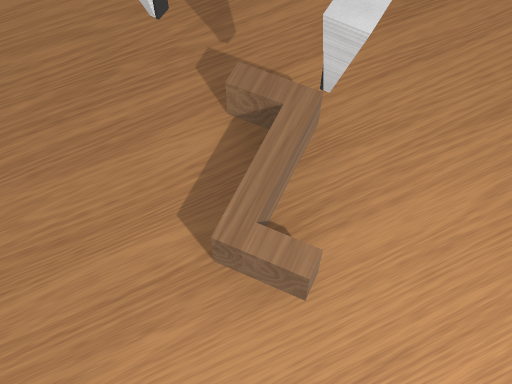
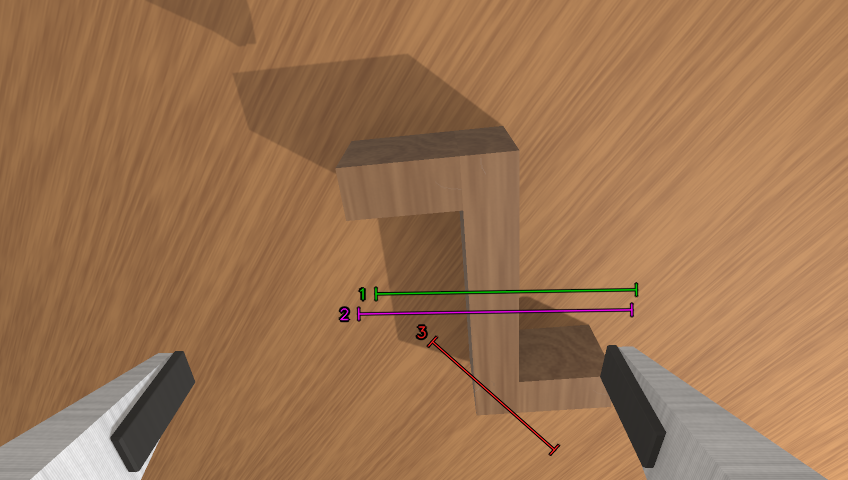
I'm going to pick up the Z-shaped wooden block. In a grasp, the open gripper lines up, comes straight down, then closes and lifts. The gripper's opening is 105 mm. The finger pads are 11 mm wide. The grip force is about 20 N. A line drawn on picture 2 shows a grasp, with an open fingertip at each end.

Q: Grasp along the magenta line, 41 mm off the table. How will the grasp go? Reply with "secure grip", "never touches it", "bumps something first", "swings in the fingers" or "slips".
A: never touches it
